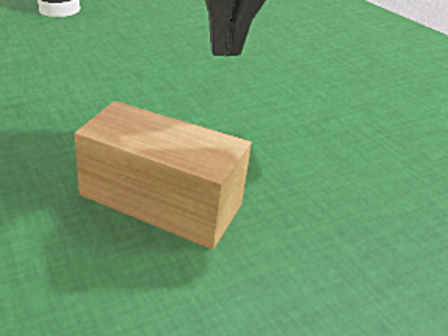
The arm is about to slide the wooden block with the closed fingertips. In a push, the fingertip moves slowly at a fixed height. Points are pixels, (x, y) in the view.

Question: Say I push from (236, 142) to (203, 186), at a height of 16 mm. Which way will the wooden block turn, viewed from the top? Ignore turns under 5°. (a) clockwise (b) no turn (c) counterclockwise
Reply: a

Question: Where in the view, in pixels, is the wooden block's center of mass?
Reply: (160, 169)
